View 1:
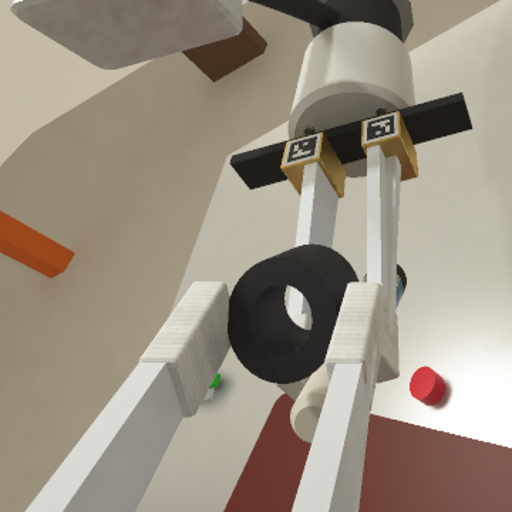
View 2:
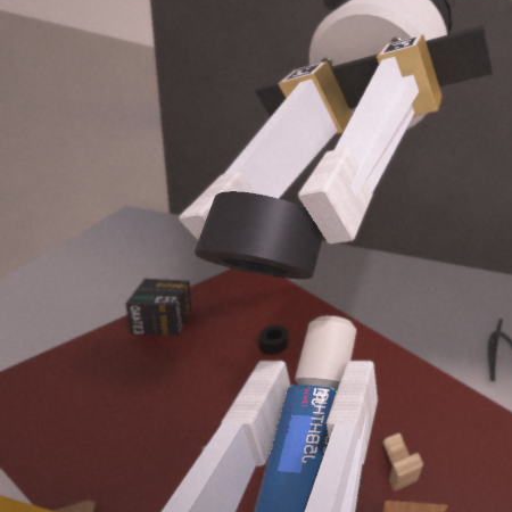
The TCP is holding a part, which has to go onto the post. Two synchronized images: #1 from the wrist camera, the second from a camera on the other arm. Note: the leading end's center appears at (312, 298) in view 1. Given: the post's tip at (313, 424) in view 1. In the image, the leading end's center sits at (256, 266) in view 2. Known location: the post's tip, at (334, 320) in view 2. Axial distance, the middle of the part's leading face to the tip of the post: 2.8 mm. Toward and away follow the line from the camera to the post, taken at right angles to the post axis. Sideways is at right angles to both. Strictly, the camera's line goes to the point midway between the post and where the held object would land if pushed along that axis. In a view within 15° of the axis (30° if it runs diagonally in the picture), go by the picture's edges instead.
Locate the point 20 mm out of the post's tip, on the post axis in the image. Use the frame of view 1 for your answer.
(277, 496)

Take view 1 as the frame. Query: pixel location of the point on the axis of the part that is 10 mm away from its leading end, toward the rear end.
(290, 313)

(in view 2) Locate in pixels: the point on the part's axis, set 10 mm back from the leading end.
(268, 227)

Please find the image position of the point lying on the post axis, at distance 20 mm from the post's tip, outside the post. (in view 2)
(347, 262)

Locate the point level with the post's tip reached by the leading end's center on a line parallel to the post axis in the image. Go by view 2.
(252, 277)

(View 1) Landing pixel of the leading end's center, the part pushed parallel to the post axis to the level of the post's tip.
(316, 293)

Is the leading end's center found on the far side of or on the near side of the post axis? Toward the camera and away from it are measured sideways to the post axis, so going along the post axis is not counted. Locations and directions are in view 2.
Near side

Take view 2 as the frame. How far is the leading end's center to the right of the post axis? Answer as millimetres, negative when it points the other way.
-23

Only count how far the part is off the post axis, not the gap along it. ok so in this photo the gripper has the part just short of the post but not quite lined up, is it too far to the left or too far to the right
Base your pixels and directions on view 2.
too far to the left

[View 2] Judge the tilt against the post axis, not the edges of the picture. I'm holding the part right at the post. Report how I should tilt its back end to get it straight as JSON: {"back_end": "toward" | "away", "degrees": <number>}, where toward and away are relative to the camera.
{"back_end": "away", "degrees": 12}

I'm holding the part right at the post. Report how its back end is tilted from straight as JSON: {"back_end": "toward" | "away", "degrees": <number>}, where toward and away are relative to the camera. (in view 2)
{"back_end": "toward", "degrees": 12}
